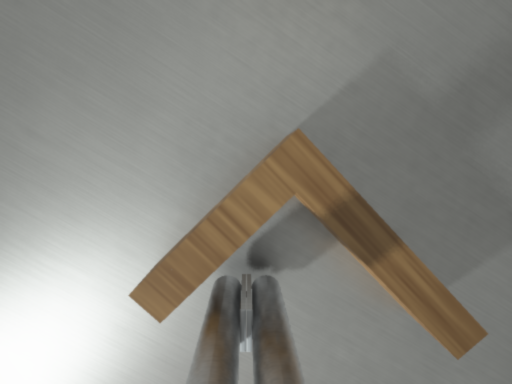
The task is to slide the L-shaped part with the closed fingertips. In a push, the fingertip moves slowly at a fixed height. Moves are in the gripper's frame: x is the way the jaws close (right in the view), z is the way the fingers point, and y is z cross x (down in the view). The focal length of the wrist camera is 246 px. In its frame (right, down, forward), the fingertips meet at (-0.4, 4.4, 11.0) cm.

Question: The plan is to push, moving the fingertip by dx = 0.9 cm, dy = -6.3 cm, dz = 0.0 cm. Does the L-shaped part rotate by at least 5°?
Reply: Yes
